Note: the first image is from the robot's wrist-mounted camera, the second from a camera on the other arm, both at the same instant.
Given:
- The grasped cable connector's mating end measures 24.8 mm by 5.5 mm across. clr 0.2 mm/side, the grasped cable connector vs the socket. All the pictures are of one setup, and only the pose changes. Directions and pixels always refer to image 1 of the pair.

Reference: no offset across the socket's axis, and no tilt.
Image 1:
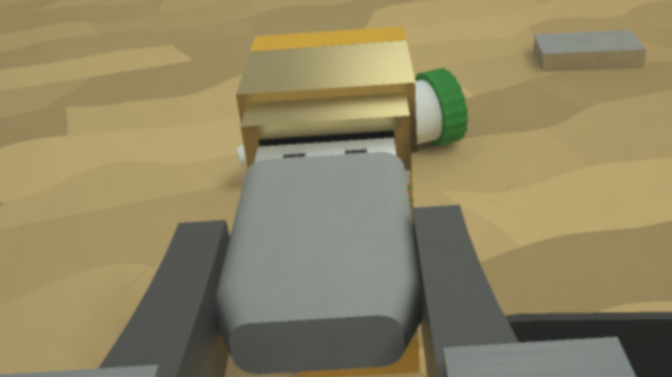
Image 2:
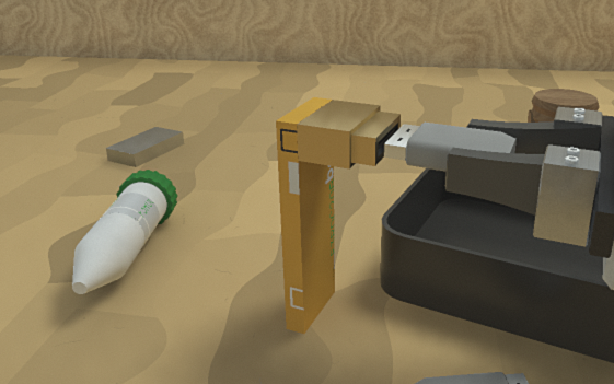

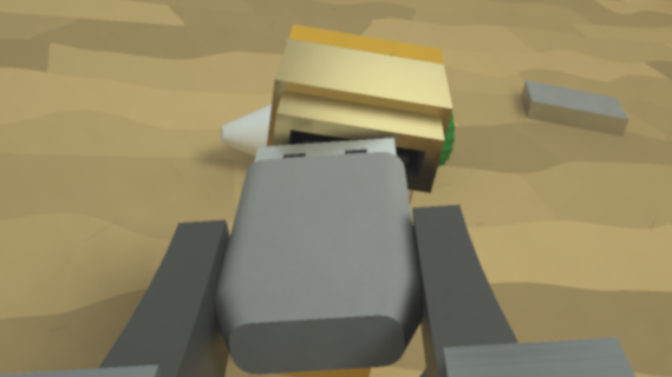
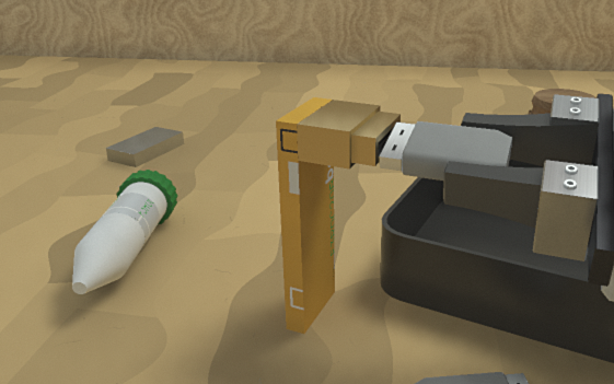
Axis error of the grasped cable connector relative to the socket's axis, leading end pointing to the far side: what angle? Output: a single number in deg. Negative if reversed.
0

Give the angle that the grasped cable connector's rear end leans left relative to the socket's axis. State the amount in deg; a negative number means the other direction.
-3

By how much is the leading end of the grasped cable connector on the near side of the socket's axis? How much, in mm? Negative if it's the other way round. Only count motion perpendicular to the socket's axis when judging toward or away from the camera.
0.1

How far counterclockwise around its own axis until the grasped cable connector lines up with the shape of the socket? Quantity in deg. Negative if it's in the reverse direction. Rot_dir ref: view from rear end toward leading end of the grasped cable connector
-13

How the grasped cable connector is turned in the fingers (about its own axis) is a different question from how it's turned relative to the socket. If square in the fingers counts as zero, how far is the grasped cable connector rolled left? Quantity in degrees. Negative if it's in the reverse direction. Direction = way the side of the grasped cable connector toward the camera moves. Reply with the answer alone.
0
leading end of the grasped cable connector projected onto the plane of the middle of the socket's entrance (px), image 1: (327, 150)
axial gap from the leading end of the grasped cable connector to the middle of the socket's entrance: 1.6 mm

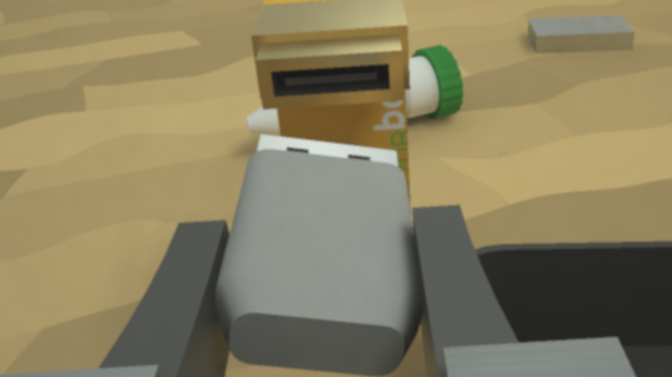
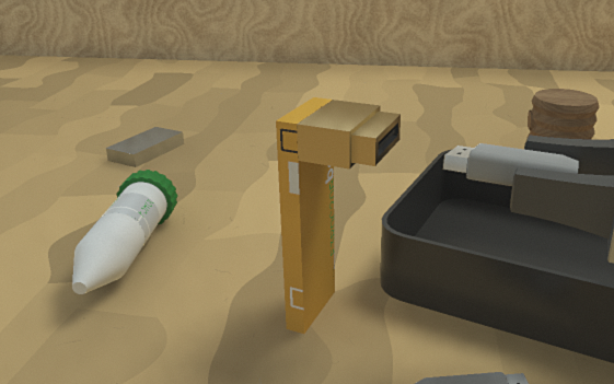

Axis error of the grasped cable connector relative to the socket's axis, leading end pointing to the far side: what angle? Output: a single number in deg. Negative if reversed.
0

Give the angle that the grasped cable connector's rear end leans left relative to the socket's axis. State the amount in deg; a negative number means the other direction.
0

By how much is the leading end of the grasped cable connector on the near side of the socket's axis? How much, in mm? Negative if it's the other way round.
-3.6

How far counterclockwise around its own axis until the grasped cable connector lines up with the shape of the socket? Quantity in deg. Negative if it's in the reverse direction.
12

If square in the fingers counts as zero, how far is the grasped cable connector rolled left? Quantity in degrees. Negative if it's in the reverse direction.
-12
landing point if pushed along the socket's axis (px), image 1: (331, 95)
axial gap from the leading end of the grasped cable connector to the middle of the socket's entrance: 25.9 mm

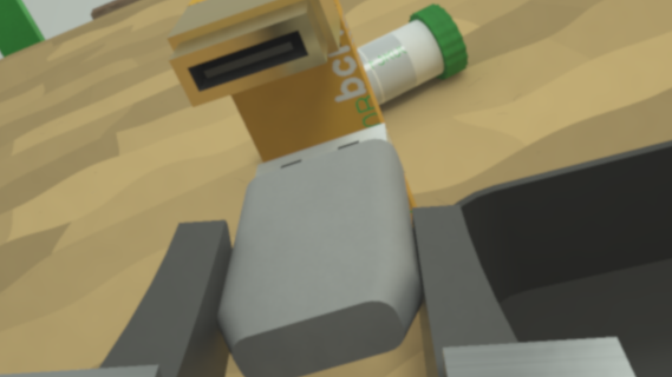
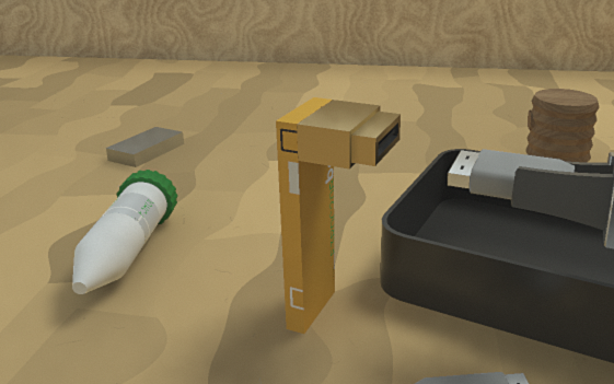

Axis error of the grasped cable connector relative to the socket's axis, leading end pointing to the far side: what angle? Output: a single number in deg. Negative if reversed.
0

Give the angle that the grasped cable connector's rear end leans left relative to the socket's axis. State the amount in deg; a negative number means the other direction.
0

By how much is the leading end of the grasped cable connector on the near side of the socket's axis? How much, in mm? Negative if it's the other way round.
-4.7

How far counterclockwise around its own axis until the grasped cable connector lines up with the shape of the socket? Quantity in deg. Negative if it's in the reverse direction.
-1

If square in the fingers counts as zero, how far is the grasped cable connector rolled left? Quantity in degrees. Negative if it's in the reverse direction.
16
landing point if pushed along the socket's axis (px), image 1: (329, 97)
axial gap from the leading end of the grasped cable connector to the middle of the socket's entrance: 25.0 mm
